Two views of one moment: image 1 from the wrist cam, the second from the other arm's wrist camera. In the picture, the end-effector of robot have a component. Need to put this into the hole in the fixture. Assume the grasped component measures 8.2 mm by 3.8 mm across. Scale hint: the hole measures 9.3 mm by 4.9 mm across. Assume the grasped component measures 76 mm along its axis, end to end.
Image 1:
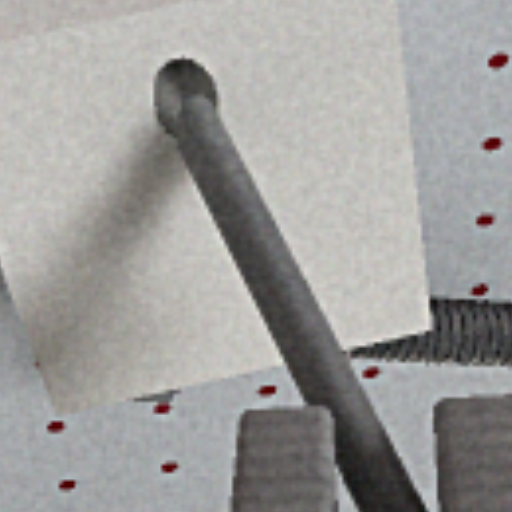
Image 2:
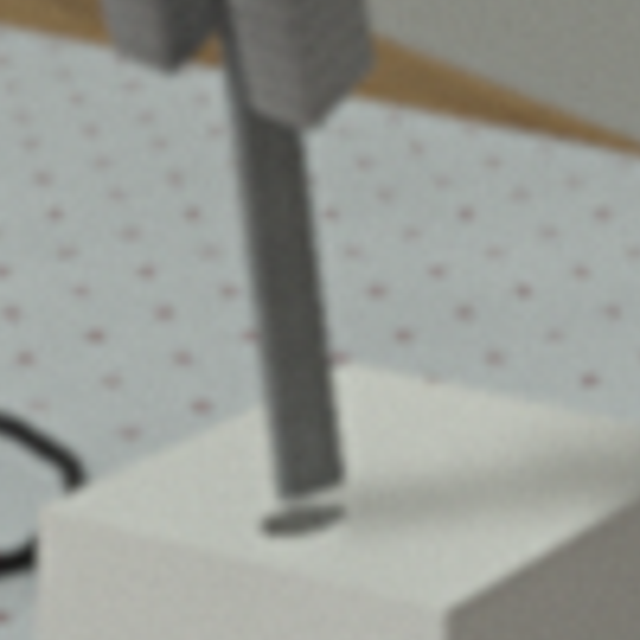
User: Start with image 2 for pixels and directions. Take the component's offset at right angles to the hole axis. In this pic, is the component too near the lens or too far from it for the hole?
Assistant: Too far
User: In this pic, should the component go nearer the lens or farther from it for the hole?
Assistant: Nearer
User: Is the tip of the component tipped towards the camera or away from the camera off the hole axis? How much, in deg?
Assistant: 5.7° towards
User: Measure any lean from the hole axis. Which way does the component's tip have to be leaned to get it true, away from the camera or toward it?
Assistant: Away
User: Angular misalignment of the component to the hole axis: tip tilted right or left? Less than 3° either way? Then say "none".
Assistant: right
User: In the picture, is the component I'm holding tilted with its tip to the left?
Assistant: No
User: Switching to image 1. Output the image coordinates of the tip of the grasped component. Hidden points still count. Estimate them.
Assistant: x=198, y=131
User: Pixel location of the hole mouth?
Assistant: x=185, y=100
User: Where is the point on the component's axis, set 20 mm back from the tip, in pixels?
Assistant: x=293, y=318
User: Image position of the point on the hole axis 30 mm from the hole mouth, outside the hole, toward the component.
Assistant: x=253, y=413
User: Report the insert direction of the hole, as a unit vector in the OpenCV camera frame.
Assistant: [-0.19, -0.72, 0.67]
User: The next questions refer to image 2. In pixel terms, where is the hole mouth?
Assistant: x=302, y=519
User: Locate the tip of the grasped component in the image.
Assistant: x=311, y=489
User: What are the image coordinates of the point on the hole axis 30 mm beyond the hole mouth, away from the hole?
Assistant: x=320, y=141
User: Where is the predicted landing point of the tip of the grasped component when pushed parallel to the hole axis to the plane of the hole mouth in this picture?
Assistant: x=310, y=512
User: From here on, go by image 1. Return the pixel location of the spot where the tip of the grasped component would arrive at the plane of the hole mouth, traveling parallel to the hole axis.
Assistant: x=194, y=114
